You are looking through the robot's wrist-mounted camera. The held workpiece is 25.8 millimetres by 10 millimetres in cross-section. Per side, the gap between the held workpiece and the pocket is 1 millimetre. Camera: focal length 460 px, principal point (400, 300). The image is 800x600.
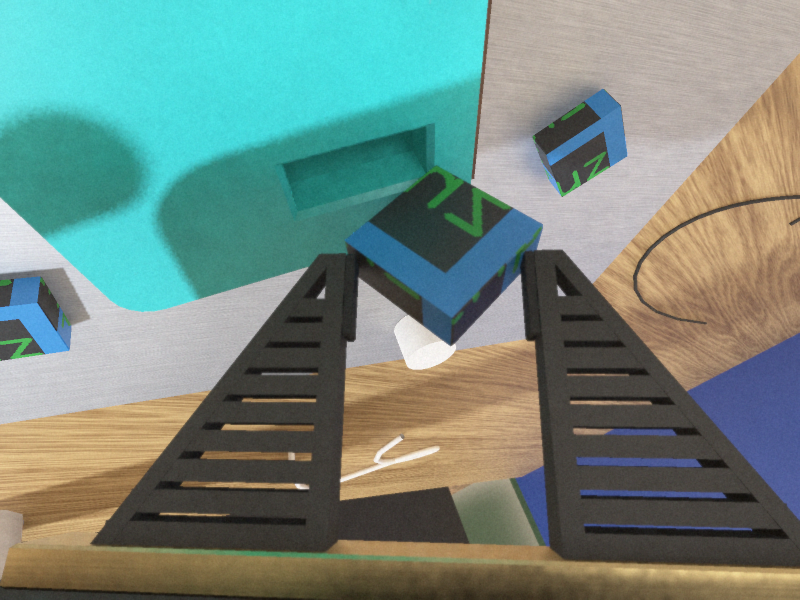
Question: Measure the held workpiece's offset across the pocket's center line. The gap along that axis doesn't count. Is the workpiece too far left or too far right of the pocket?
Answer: right

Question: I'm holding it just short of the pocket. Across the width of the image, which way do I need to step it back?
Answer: To the left.

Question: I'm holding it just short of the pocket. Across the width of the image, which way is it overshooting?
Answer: To the right.

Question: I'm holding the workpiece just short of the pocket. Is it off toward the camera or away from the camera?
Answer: It's off away from the camera.

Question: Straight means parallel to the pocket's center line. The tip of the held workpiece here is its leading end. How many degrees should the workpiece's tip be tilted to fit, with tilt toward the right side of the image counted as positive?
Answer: 28°

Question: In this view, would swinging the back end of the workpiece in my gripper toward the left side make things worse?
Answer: No

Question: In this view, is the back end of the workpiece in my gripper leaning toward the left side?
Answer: No
